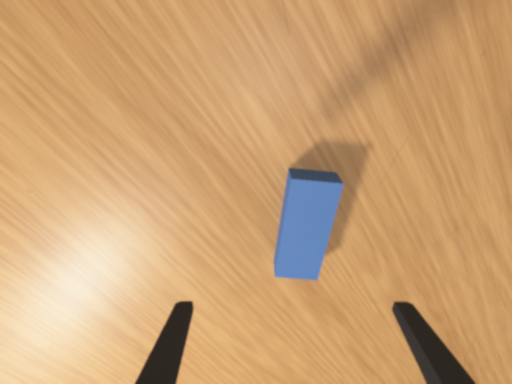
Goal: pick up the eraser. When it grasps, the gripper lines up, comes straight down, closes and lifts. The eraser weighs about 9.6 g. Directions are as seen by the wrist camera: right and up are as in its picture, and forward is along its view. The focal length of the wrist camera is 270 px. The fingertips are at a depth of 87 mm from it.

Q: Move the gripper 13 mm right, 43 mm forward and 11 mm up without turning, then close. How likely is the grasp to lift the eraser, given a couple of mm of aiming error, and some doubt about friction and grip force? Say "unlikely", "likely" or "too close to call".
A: likely

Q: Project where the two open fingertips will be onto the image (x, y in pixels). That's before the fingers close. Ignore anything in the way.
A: (240, 244) and (374, 244)

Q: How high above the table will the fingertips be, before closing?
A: 2 mm
